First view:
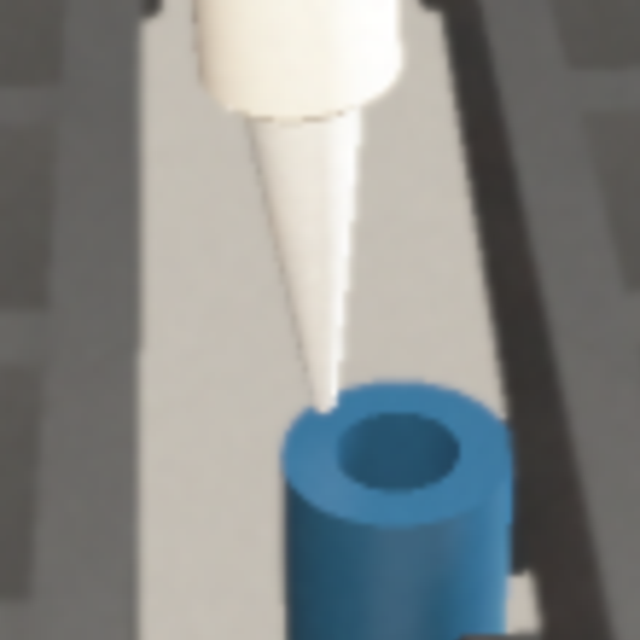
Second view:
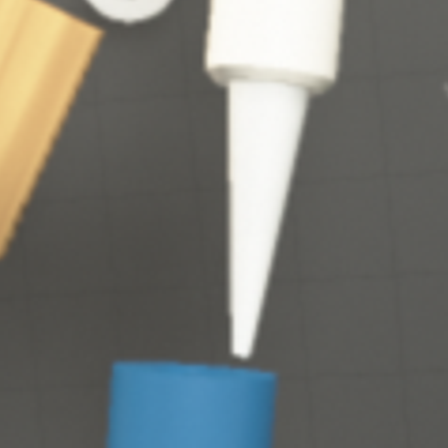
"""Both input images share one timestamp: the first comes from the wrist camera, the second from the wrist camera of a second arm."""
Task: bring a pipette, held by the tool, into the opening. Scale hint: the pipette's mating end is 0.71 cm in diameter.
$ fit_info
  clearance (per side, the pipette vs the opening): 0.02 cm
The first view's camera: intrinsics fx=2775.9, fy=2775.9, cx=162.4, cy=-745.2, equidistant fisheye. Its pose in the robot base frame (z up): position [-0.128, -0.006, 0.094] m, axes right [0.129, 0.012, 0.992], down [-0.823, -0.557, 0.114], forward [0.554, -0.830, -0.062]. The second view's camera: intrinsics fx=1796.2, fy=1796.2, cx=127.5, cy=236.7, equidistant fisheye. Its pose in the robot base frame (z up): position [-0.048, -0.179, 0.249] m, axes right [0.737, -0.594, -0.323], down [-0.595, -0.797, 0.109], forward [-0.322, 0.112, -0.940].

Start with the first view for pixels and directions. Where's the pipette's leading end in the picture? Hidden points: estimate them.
[323, 404]
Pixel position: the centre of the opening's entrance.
[396, 451]
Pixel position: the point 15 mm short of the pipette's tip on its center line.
[308, 203]
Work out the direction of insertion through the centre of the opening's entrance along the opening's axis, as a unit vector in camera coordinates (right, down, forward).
[0.04, 0.96, 0.26]
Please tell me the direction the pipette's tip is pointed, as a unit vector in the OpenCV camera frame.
[0.08, 0.97, 0.23]
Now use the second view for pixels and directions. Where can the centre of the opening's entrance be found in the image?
[194, 370]
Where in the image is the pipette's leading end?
[241, 354]
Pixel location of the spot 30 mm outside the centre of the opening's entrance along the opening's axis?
[218, 16]
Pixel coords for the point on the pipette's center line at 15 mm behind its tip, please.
[259, 182]
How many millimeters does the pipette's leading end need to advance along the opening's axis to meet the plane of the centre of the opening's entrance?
1.4 mm
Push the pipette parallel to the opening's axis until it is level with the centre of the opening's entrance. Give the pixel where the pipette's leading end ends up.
[239, 370]
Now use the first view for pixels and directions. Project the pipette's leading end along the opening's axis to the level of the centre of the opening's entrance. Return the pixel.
[323, 422]
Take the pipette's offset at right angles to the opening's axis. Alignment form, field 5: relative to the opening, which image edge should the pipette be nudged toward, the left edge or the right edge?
Right edge
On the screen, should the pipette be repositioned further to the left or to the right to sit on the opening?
It should be repositioned further to the right.
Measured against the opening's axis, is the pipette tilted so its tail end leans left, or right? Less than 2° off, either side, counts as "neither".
left
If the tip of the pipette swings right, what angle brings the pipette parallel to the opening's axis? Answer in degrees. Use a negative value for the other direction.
-3
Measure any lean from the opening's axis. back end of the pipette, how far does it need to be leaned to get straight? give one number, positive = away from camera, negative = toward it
-2°
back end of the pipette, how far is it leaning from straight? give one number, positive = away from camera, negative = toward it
+2°
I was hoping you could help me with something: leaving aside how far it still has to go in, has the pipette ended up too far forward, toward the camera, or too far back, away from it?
back
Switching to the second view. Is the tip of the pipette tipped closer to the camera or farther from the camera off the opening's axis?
closer
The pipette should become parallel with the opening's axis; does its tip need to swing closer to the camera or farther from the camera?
farther
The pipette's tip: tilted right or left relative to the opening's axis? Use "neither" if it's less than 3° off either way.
neither
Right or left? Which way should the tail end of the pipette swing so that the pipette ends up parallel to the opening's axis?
left
